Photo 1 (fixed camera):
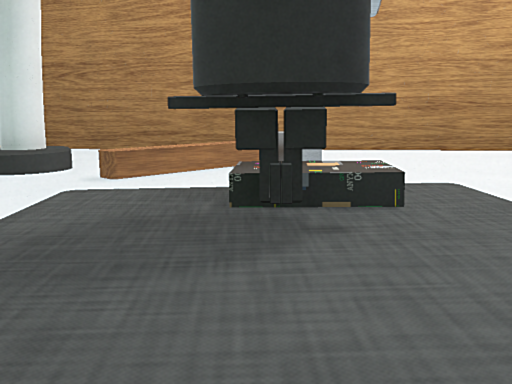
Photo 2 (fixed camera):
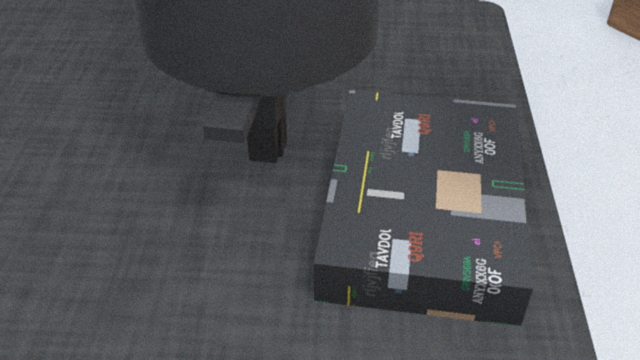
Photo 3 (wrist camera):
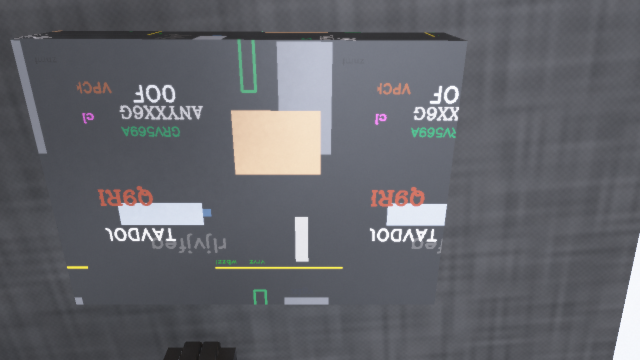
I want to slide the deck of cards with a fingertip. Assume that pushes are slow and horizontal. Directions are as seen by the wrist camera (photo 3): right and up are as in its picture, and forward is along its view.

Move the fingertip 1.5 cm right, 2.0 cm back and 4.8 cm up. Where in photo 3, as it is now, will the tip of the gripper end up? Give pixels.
[240, 211]

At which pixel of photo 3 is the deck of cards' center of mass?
[253, 173]

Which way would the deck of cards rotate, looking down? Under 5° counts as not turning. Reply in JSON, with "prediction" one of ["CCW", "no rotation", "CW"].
{"prediction": "no rotation"}
